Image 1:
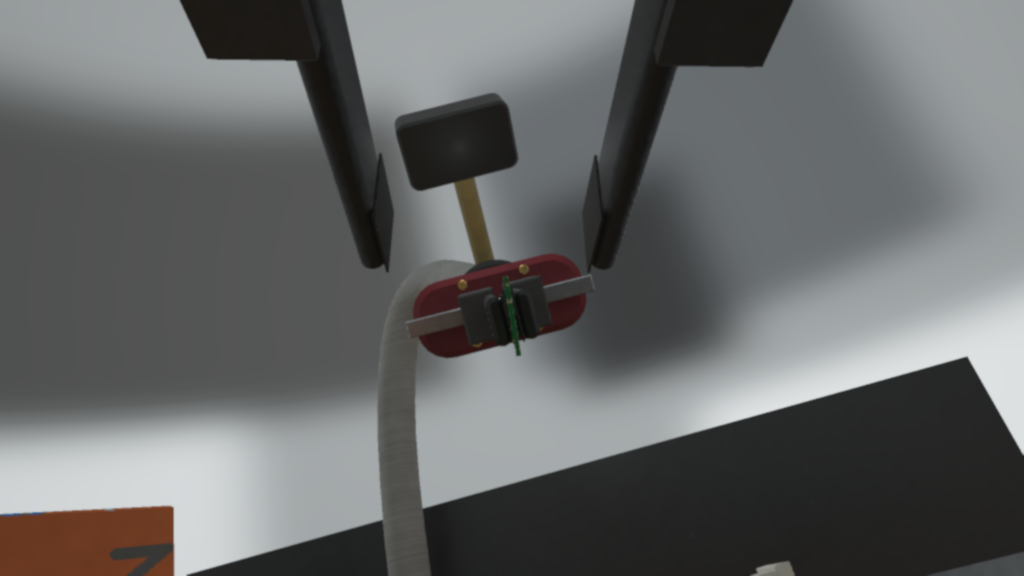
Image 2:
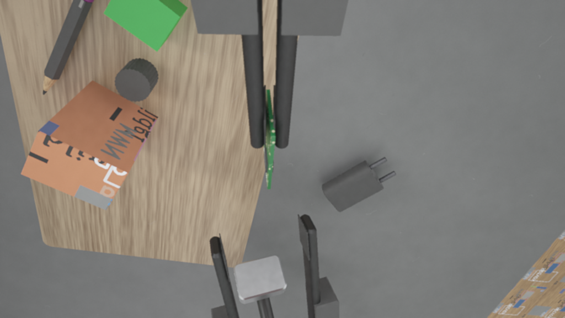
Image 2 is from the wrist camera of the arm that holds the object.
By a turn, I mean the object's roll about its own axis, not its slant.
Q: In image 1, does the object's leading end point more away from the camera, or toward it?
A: toward
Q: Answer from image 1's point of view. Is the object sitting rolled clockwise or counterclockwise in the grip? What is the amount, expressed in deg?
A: 5 degrees clockwise
